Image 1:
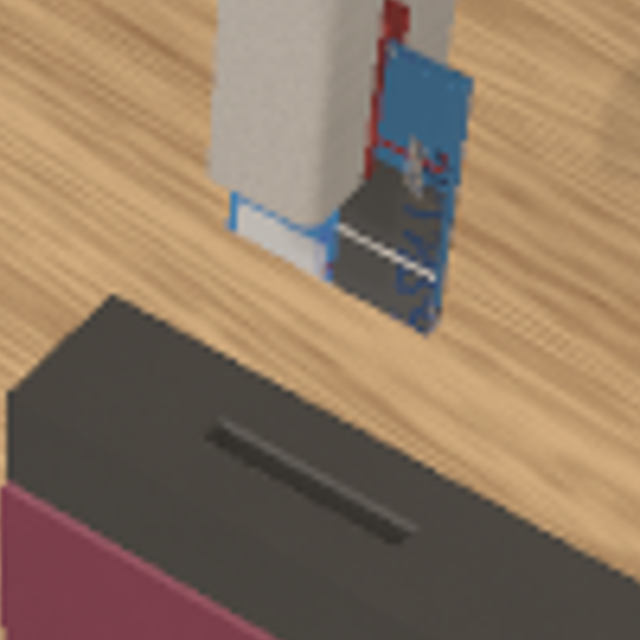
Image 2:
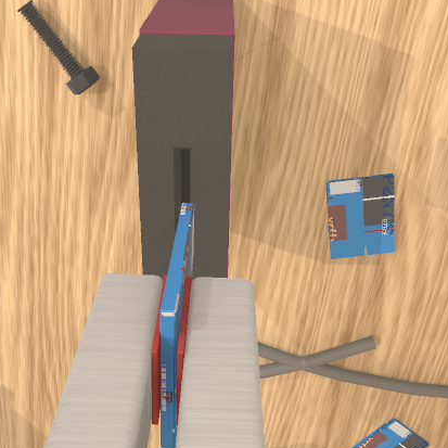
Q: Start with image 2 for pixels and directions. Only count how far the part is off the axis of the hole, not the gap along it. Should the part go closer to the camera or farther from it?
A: Farther

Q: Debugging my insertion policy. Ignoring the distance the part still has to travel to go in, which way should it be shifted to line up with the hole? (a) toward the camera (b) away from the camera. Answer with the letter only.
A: b

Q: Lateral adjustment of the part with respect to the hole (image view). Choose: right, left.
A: Left

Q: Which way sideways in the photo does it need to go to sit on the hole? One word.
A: left
